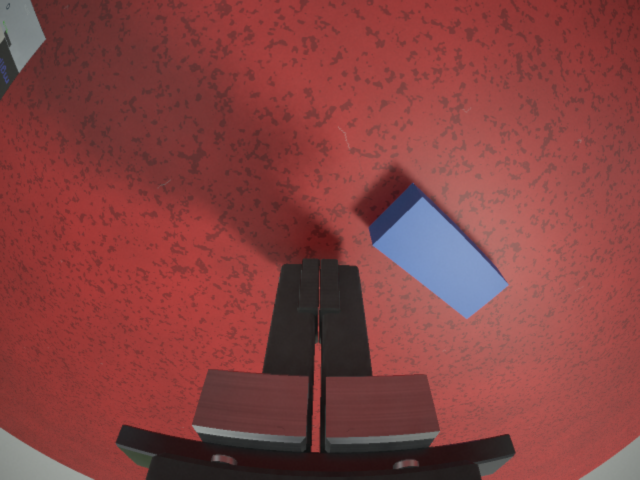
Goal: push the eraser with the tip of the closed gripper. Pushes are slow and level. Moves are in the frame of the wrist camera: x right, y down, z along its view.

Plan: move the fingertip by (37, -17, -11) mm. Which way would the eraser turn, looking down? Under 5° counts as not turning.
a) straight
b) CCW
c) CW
c

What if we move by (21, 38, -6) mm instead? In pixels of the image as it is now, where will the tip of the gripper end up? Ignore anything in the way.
(377, 379)
